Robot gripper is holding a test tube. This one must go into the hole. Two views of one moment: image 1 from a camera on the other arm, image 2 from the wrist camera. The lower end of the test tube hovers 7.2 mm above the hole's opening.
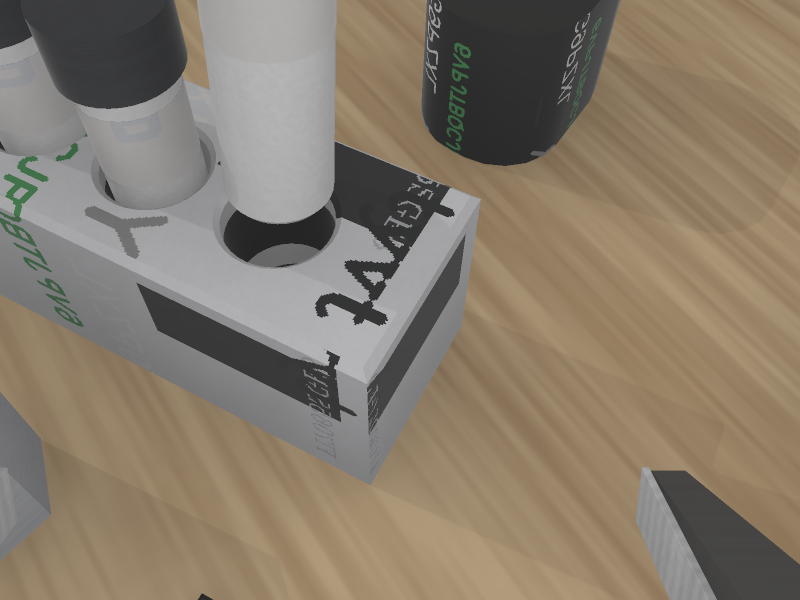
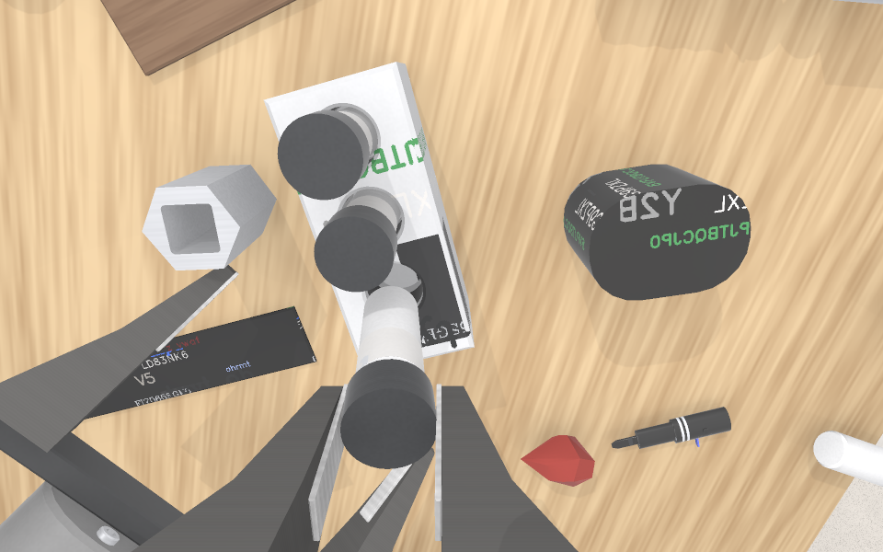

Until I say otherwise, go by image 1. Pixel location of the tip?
(279, 187)
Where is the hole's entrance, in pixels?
(277, 216)
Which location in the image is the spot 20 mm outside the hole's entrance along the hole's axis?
(258, 104)
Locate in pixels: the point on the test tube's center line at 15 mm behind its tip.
(273, 91)
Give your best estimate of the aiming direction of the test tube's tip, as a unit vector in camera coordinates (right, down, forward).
[-0.07, 0.60, 0.80]
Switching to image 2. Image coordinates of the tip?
(391, 309)
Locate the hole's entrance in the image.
(393, 291)
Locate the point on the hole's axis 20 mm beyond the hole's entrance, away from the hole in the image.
(386, 325)
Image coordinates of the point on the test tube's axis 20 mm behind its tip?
(390, 347)
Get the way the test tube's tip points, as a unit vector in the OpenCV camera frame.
[-0.08, -0.36, 0.93]
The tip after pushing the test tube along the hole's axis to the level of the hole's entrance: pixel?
(393, 297)
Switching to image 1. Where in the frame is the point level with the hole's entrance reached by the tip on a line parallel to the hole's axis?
(285, 224)
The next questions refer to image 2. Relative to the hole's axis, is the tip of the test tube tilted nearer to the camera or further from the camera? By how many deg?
1 deg further
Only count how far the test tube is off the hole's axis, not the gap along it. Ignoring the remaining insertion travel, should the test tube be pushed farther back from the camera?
No.
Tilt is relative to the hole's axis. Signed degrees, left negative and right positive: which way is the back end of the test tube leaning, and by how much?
+5°
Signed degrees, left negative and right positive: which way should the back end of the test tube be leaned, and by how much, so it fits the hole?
-5°
